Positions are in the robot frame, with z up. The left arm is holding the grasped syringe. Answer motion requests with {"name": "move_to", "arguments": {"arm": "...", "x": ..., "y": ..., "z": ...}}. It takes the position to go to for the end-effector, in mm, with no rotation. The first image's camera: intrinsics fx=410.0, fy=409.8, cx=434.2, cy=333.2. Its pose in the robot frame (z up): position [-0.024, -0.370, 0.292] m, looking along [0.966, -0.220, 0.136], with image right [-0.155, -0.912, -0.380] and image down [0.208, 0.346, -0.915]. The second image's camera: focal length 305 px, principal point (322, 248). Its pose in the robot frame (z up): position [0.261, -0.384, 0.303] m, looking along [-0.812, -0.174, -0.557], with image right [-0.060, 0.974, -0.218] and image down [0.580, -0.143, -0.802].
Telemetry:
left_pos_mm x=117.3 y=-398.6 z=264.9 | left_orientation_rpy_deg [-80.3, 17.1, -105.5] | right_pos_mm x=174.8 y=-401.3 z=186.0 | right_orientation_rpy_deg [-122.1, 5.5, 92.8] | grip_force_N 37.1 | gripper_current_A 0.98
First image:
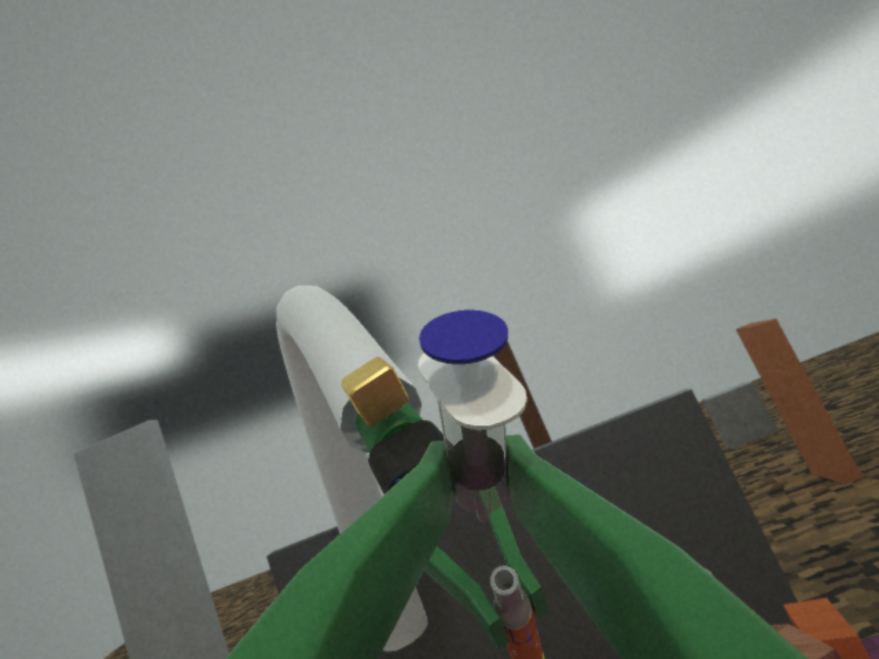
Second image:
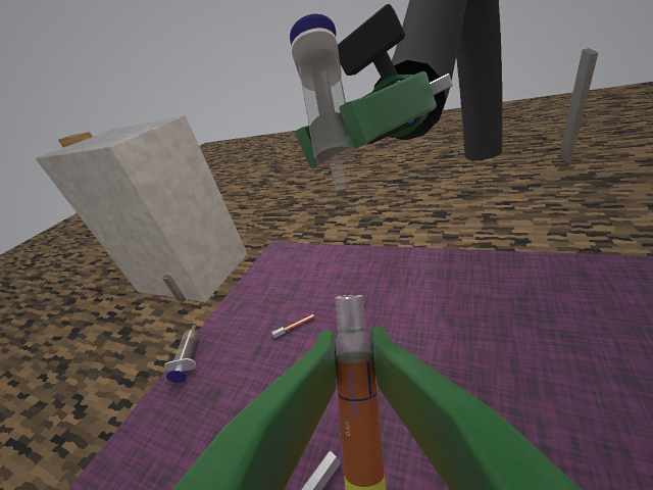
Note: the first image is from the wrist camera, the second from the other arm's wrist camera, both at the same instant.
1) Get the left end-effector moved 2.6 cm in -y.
{"name": "move_to", "arguments": {"arm": "left", "x": 117.3, "y": -424.6, "z": 264.9}}
